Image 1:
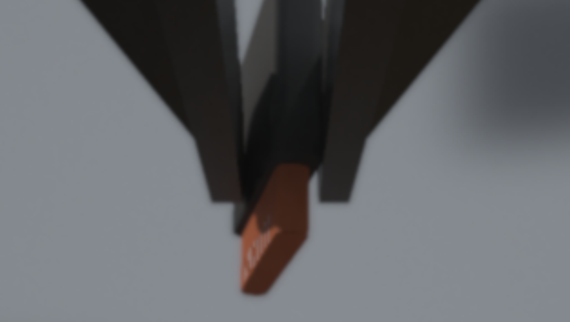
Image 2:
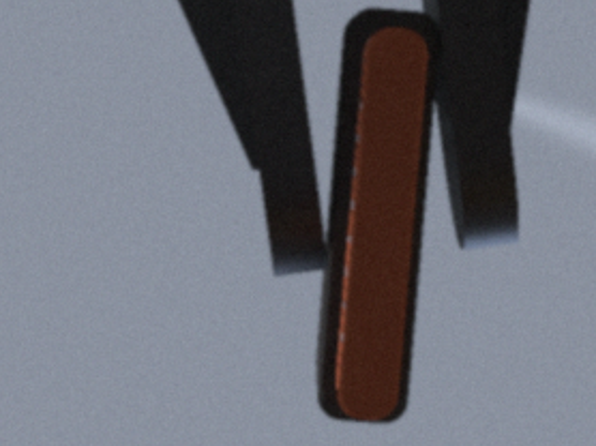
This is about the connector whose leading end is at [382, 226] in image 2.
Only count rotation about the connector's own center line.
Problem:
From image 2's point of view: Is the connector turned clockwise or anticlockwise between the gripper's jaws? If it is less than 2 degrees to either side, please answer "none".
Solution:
Clockwise
